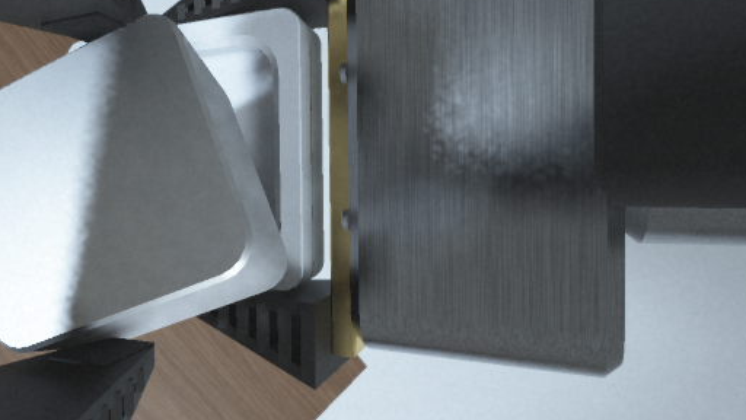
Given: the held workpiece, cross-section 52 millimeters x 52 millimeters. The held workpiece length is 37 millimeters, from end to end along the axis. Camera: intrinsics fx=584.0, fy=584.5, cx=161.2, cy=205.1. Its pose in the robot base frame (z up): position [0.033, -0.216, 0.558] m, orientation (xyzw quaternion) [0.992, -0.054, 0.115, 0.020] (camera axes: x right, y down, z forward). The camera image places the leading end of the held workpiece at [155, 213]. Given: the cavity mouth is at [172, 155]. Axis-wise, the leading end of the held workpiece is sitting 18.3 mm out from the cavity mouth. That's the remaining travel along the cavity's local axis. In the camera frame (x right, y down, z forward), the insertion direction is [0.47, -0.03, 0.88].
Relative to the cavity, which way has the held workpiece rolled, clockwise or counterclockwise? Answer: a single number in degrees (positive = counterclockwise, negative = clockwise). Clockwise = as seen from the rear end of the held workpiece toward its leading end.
+22
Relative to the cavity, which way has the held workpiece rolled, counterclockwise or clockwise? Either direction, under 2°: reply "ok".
counterclockwise
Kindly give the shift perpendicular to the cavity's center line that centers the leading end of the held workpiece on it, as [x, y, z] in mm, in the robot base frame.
[-2.1, 15.0, -3.1]
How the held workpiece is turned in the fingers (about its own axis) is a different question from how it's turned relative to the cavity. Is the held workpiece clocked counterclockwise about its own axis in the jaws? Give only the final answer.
yes
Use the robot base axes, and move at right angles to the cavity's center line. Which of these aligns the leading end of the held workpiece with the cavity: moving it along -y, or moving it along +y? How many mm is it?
15 mm +y
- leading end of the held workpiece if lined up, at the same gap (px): [138, 152]
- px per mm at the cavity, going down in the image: 3.7
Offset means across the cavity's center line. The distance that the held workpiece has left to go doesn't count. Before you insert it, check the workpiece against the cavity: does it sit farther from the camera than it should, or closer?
Closer
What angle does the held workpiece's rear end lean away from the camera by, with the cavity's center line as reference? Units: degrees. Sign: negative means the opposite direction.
-6
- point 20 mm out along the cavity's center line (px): [134, 152]
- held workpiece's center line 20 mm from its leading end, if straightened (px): [110, 217]
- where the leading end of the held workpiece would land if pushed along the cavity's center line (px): [188, 210]
